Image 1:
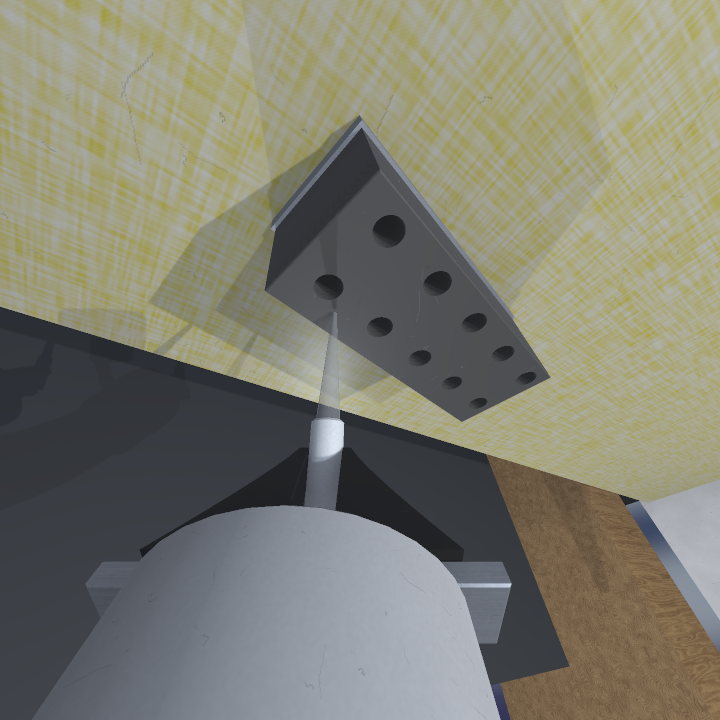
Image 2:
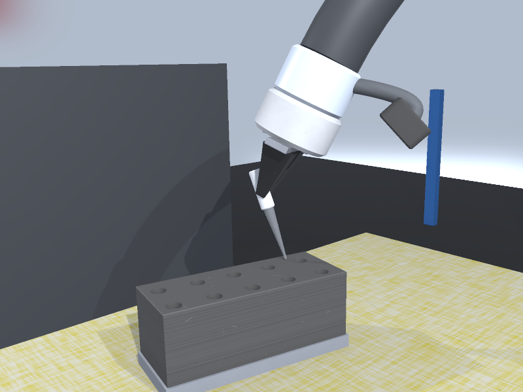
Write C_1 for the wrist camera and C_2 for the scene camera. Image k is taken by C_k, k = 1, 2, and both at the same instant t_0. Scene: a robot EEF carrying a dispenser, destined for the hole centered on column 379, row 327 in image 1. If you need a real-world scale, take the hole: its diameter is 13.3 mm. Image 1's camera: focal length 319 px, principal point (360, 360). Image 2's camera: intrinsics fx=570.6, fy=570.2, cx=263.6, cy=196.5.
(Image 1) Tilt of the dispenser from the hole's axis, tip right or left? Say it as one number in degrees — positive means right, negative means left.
8.7
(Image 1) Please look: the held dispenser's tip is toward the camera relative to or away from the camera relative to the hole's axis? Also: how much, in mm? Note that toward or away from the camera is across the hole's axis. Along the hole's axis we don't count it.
14.5 mm toward
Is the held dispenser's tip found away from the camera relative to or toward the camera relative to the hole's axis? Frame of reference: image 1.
toward
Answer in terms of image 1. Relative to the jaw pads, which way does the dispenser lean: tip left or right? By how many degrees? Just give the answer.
1.3° right
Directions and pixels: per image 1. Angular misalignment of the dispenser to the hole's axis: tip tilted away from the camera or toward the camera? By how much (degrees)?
19.7° toward
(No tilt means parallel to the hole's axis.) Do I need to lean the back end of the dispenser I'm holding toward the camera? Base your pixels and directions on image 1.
Yes.
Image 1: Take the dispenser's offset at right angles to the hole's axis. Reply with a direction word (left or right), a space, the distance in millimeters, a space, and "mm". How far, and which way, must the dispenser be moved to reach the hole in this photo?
right 20.8 mm
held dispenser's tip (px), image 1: (334, 312)
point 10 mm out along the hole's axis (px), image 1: (382, 340)
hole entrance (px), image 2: (267, 267)
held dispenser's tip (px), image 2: (285, 258)
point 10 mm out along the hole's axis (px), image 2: (267, 257)
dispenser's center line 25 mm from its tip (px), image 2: (277, 234)
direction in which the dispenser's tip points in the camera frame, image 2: [0.33, 0.94, 0.02]
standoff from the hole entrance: 1.5 mm
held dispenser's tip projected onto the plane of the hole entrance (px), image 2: (285, 260)
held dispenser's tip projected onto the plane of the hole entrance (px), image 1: (334, 311)
